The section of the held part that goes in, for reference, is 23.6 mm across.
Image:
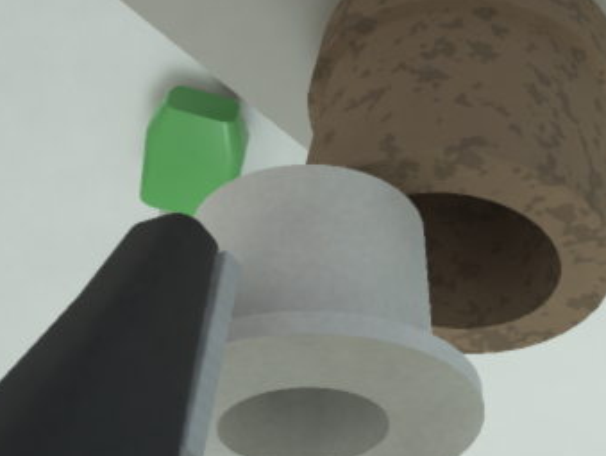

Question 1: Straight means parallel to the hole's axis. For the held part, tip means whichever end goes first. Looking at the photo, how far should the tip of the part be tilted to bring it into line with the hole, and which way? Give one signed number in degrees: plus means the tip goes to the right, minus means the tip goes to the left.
10°

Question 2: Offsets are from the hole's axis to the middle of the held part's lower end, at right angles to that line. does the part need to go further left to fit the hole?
no

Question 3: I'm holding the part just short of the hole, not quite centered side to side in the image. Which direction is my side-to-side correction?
Rightward.

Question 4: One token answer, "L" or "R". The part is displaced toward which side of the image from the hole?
L

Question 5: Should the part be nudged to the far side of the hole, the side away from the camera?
Yes

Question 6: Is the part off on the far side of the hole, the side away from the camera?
No
